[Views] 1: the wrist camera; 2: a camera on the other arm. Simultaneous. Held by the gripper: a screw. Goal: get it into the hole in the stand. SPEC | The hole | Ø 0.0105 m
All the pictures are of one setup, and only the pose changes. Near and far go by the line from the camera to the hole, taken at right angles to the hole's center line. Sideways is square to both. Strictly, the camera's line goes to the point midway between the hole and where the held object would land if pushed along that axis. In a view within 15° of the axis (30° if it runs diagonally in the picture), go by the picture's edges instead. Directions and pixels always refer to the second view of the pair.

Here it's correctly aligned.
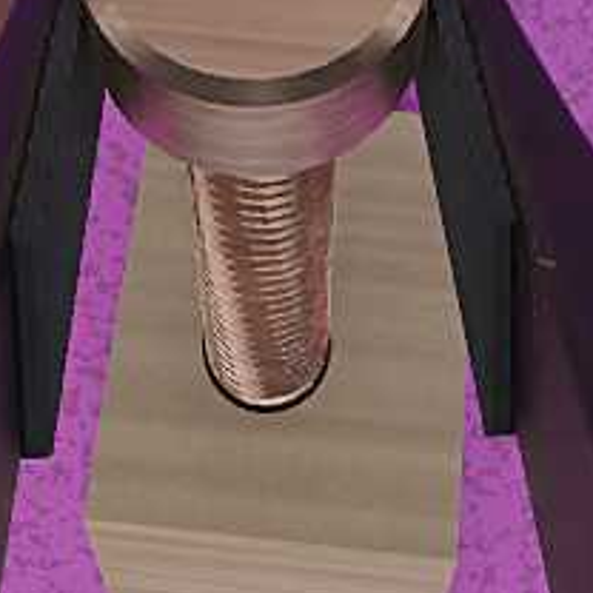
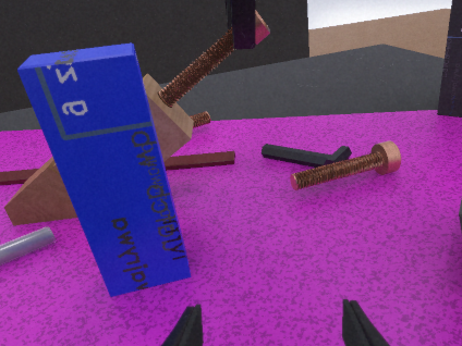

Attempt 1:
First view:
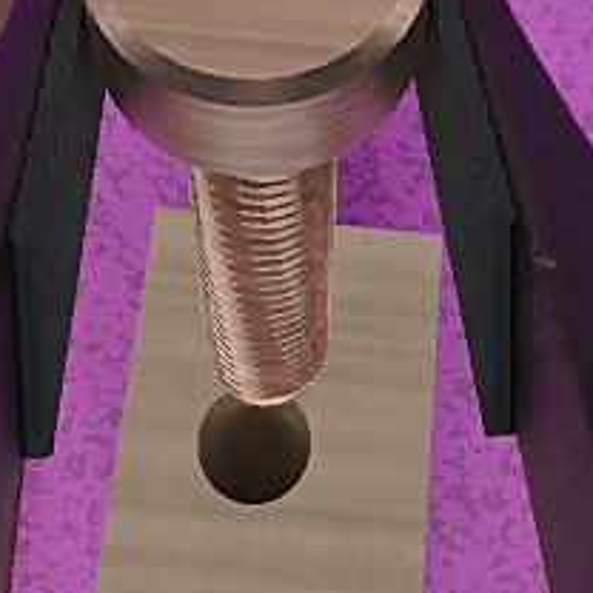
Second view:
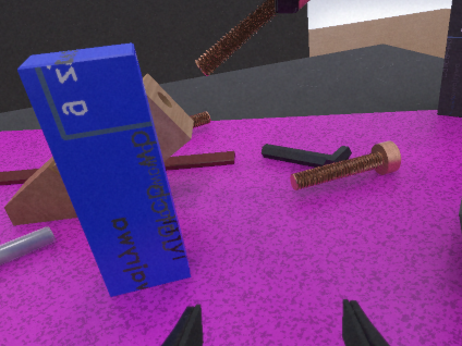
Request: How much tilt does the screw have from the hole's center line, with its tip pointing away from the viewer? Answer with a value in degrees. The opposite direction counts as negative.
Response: 0.0

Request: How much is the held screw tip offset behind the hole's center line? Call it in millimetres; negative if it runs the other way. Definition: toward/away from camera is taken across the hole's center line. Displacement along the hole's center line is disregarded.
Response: -1.3
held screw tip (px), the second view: [201, 68]
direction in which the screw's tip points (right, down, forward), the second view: [-0.79, 0.57, 0.24]

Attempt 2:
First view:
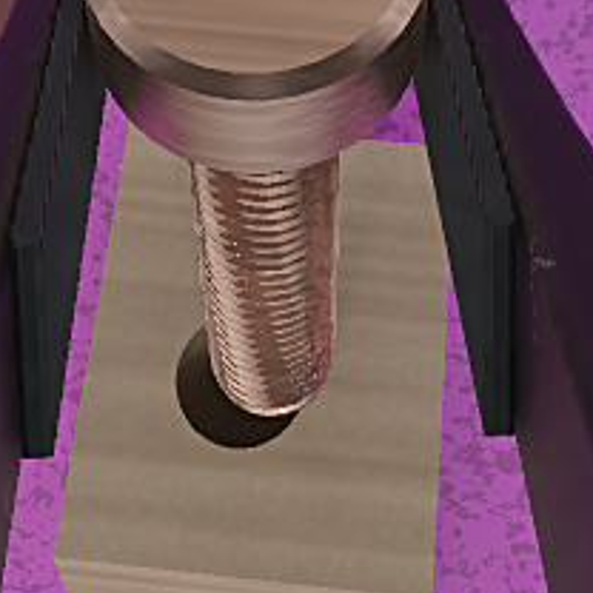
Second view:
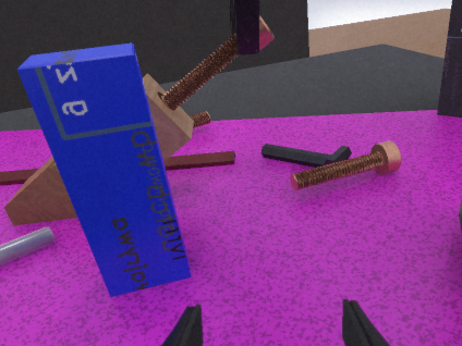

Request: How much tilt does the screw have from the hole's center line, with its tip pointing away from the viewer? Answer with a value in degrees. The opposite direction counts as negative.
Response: -0.6

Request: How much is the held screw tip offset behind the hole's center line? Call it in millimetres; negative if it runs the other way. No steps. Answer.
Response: -1.9
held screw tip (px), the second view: [167, 103]
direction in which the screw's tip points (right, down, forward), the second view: [-0.80, 0.56, 0.22]
